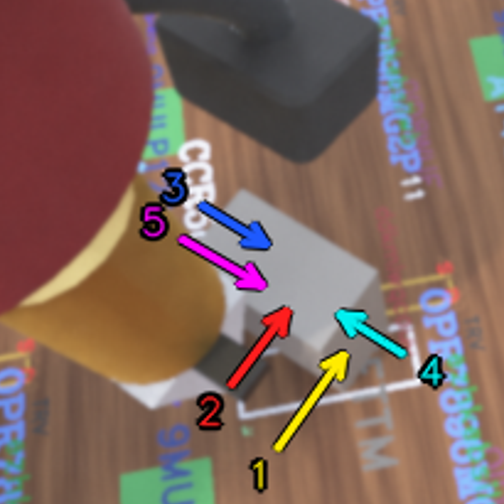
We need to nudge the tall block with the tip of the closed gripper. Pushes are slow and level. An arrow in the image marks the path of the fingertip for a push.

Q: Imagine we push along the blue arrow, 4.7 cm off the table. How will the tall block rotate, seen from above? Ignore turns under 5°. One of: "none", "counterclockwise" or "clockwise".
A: clockwise
